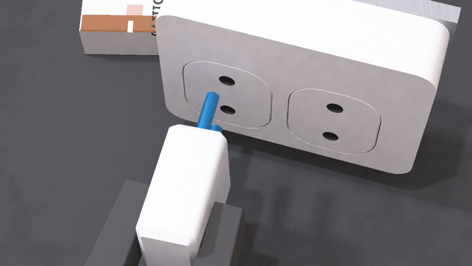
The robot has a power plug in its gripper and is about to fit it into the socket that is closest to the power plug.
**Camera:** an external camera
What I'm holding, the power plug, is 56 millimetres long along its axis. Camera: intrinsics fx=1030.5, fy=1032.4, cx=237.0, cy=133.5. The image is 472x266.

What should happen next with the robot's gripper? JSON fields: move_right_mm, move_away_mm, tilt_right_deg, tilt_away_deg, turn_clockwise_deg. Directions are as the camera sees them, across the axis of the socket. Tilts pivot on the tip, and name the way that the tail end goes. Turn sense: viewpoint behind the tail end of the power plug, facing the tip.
{"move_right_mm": 2.1, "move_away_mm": -0.3, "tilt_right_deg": -2, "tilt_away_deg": 5, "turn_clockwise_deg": 3}
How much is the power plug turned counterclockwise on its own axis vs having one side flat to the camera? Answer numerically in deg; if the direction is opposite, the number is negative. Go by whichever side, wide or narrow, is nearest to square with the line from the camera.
13
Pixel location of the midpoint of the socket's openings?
(227, 95)
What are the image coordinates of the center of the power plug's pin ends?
(215, 111)
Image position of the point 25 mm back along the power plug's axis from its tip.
(195, 175)
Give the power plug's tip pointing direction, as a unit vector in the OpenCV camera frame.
[0.24, -0.82, 0.52]
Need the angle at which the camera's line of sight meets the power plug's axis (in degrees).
58
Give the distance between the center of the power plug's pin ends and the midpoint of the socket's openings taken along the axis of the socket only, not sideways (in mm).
6.9
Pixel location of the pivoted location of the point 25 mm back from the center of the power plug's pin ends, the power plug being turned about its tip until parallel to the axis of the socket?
(191, 177)
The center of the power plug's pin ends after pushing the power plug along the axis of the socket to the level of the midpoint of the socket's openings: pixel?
(221, 94)
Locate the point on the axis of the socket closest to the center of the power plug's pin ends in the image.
(221, 113)
